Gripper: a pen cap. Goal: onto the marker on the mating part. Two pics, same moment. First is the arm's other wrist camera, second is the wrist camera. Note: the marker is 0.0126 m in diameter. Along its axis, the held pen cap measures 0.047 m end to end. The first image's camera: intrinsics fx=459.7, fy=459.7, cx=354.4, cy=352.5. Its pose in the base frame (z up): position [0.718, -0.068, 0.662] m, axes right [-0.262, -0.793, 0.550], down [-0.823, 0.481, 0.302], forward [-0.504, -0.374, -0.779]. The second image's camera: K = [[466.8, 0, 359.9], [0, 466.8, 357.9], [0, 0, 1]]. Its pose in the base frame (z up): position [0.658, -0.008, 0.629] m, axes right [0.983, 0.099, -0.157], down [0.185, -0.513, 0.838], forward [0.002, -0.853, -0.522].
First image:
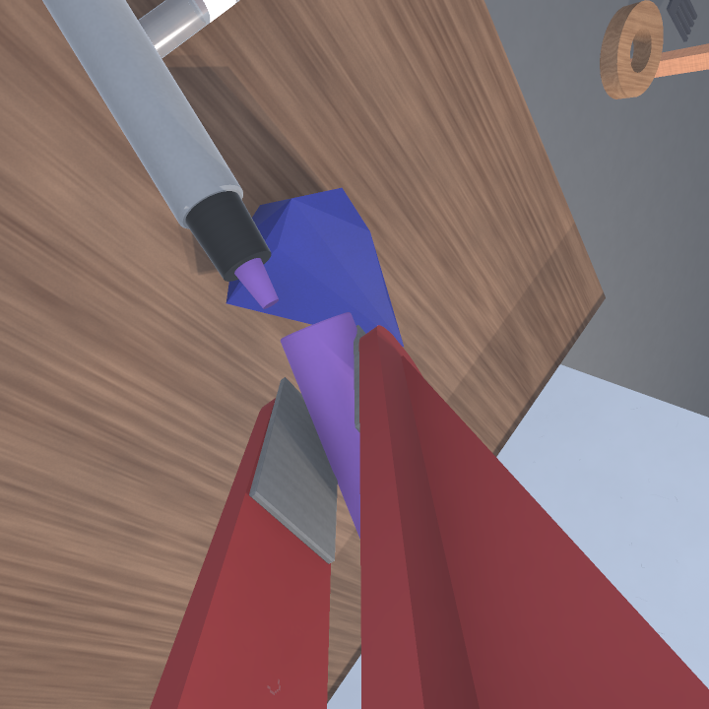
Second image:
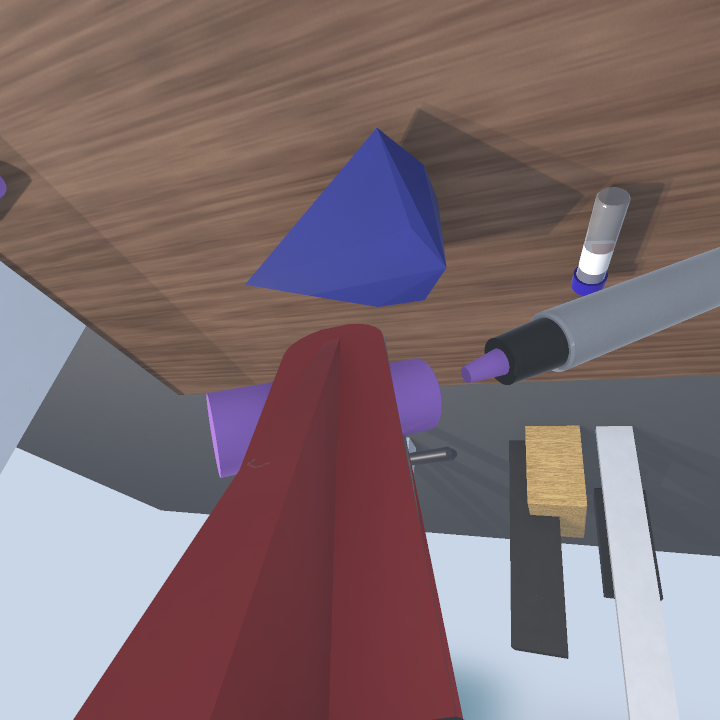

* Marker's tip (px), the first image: x=271, y=304
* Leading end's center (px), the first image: x=315, y=325
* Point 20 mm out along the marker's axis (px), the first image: x=321, y=385
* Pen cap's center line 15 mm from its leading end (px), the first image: x=340, y=389
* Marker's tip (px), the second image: x=465, y=375
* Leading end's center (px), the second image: x=423, y=393
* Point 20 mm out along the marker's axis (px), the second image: x=385, y=406
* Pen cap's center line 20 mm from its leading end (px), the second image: x=341, y=409
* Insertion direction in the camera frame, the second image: [0.90, -0.32, 0.29]
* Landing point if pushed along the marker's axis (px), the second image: x=453, y=381
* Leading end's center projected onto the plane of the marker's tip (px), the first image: x=295, y=293
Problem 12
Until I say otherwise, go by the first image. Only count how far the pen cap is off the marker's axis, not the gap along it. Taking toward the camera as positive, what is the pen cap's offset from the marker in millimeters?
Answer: -3.8 mm
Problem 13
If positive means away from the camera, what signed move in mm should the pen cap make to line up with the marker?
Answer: -3.8 mm
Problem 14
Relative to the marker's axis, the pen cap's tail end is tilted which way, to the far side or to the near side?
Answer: Far side
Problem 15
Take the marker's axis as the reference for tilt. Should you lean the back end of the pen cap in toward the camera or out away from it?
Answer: toward
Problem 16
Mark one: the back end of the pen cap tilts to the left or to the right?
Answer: left
